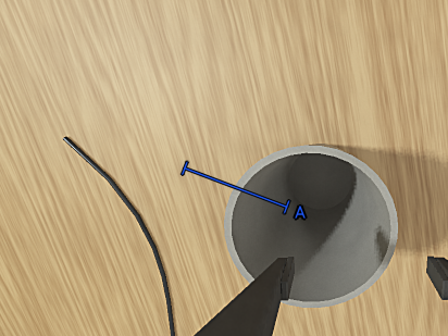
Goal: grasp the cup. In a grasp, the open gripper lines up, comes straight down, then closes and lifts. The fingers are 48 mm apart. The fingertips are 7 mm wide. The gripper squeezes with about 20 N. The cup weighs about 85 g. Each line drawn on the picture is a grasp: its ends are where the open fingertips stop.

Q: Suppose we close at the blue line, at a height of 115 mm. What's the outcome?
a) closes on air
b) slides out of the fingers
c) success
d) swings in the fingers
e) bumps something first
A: a
